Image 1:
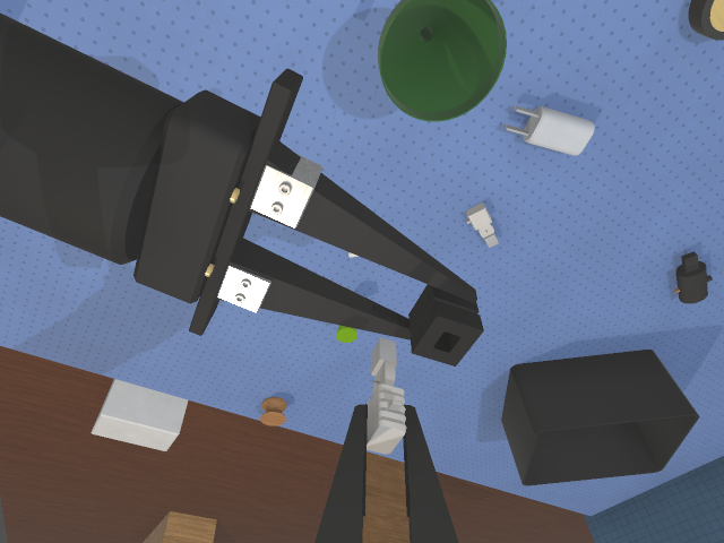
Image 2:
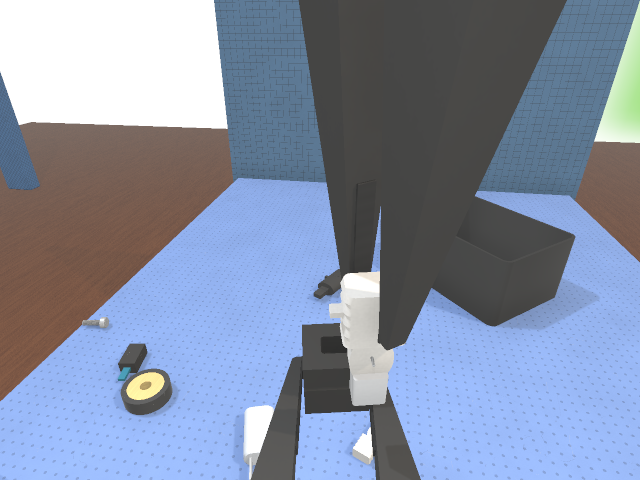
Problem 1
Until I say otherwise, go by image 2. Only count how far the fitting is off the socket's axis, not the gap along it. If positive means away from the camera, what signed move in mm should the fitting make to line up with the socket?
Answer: +21.8 mm
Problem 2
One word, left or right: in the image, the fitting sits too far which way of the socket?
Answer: right
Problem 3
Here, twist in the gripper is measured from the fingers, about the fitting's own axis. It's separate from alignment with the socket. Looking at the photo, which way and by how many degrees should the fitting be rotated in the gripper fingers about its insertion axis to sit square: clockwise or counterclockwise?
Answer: counterclockwise, 22°
